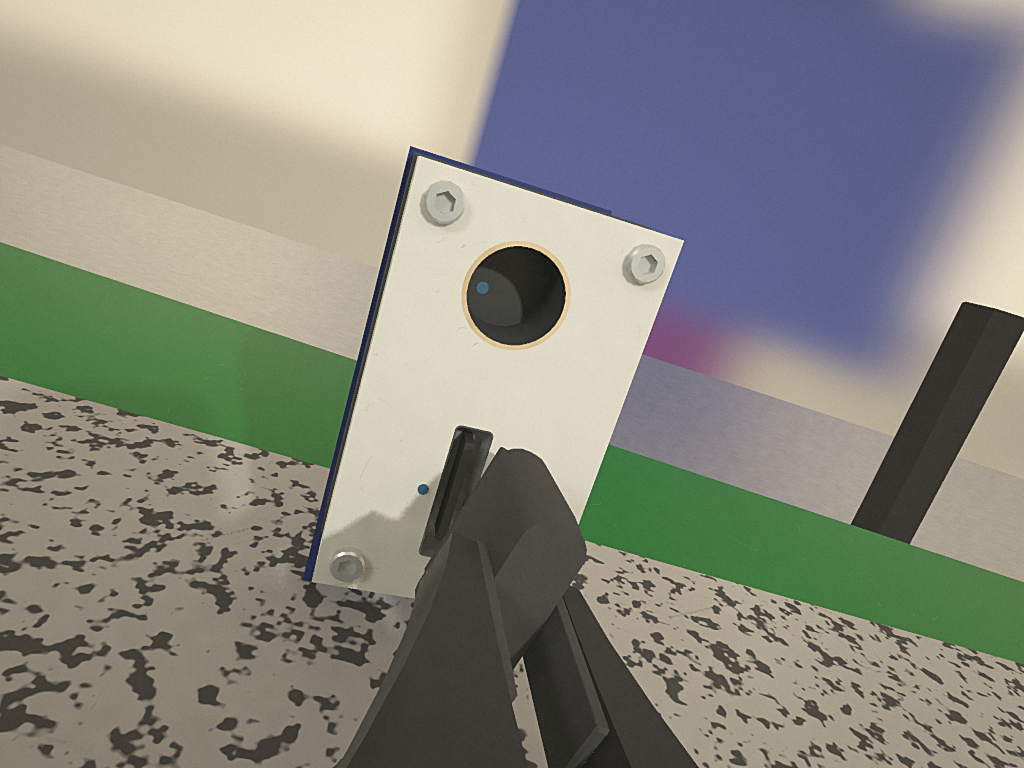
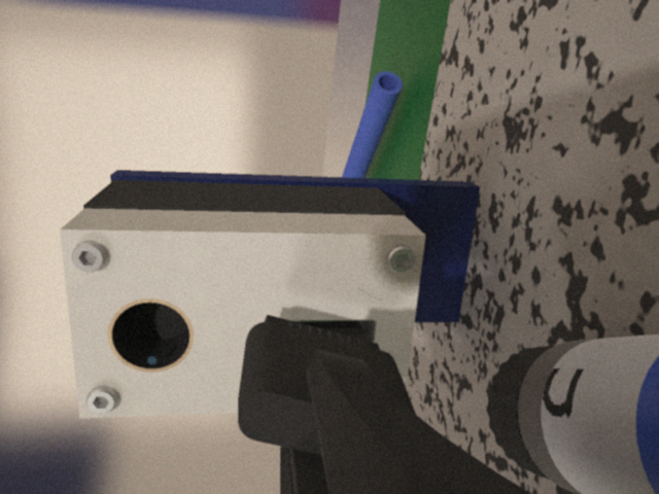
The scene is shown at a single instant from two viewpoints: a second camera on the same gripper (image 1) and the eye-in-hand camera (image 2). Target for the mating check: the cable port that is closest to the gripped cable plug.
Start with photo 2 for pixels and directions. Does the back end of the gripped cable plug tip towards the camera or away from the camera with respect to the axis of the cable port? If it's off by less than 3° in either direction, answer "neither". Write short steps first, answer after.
If it were straight, the gripped cable plug would be seen about 30° from end-on
It's seen about 29° from end-on
Its back end leans 30 - 29 = 1° towards the camera, so its leading end points away from the camera
=> neither

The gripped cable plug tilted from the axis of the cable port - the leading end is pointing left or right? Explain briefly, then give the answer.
Leading end at (319, 339)
10 mm back along its center line: (323, 364)
If it were straight, that would be at (326, 364)
The difference has a component of 2.9 px left
At about 4.95 px/mm, that's 2.9 / 4.95 = 0.6 mm
Its back end leans asin(0.6 / 10) = 3° that way, so its leading end points right
=> Right

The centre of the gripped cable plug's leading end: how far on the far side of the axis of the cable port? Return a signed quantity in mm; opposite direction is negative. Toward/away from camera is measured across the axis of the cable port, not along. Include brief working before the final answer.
Photo 2: leading end at (319, 339), cable port at (319, 333)
Photo 1: leading end at (475, 515), cable port at (455, 495)
Let g be the gap along the axis, d the offset away from photo 2's camera, and s the offset to the right in photo 2
s ≈ -0.3 mm
In photo 2 it looks 1.4 mm out along the axis: 0.49 g + 0.87 d = 1.4
In photo 1 it looks 3.0 mm across the axis (right is positive): -0.99 d - 0.1 s = 3.0
Solving: g = 8.2 mm, d = -3.0 mm
=> -3.0

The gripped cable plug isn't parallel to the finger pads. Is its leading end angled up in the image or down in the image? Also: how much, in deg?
Up, 1°

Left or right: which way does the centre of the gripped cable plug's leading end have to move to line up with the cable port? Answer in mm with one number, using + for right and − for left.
+0.3

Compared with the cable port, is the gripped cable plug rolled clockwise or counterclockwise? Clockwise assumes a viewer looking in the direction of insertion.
Clockwise

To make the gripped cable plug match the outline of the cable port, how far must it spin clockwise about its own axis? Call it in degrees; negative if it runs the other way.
-15
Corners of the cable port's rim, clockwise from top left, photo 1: (458, 426), (492, 434), (452, 559), (419, 553)
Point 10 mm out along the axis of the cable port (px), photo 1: (459, 523)
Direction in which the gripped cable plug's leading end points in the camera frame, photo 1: [-0.17, -0.27, 0.95]
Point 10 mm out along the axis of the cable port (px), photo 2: (325, 355)
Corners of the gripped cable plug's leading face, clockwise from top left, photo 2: (266, 313), (378, 343), (369, 364), (259, 336)
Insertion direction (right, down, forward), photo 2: [-0.15, -0.32, 0.94]
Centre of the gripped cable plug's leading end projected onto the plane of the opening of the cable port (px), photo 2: (315, 323)
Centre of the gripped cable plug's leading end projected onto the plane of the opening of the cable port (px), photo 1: (471, 492)

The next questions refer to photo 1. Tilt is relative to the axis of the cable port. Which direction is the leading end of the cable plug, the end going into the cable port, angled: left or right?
left
